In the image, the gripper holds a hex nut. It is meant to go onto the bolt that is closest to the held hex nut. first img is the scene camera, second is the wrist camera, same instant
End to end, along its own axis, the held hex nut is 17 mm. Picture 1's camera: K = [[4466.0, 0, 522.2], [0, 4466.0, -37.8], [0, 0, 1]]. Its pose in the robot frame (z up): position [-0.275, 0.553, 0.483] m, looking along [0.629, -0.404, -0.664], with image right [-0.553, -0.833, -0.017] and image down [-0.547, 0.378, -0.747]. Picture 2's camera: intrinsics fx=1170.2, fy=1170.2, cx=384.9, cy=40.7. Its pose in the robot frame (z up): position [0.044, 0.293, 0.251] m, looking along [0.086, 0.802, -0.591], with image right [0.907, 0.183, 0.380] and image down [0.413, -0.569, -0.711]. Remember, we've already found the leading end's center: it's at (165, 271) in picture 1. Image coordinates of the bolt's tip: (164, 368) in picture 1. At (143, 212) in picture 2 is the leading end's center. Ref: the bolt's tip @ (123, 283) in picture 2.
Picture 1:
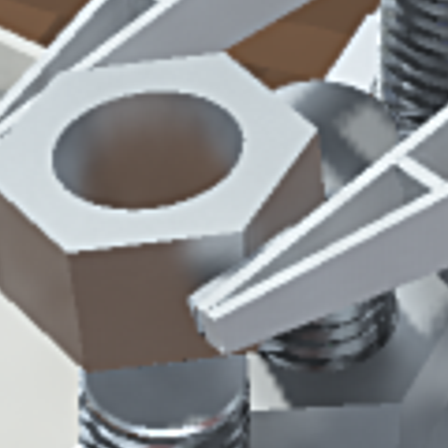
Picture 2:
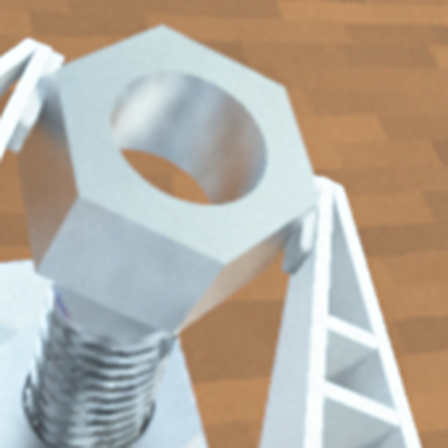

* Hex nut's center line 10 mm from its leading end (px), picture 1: (154, 200)
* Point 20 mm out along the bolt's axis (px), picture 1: (164, 248)
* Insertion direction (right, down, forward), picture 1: [-0.06, 0.72, 0.69]
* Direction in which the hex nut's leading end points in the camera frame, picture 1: [0.06, 0.81, 0.58]
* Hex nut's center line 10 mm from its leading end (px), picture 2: (171, 168)
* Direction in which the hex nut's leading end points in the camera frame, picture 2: [-0.48, 0.65, 0.59]
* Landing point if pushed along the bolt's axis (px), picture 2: (122, 283)
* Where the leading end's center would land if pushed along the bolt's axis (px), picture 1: (164, 369)

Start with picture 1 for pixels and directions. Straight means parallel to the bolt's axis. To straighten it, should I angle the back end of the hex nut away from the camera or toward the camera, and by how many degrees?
Toward the camera, 8 degrees

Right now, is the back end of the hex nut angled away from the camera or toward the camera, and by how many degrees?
Away from the camera, 8 degrees

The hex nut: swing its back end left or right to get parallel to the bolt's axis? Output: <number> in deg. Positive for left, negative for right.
-6
